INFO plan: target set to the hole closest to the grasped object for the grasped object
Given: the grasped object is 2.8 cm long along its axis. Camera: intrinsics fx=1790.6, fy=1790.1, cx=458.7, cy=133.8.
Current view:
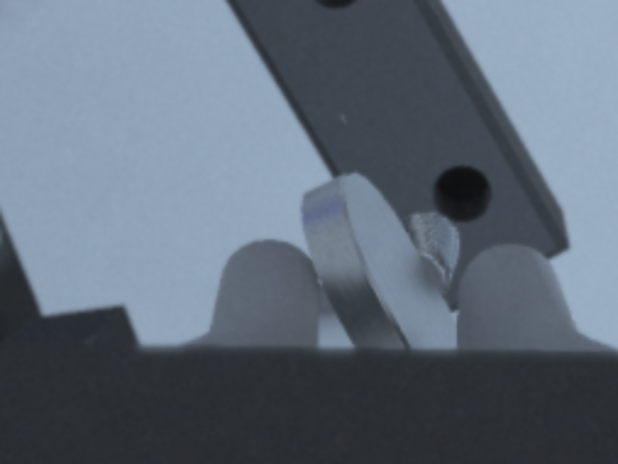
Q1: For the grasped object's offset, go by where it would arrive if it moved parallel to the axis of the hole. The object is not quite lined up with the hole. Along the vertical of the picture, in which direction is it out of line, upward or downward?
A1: Upward
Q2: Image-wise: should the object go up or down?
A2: Down
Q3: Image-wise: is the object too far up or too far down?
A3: Too far up
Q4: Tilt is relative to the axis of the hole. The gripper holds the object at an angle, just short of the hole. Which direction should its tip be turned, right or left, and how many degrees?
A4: Left, 5 degrees
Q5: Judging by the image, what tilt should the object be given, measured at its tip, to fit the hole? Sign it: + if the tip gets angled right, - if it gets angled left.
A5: -5°
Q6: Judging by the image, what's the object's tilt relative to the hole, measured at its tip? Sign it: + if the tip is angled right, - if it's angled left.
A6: 5°
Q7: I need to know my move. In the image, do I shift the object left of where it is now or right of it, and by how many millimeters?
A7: Right of it, 3 mm
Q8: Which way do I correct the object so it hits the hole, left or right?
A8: right
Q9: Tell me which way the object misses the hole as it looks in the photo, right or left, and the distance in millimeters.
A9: Left, 3 millimeters
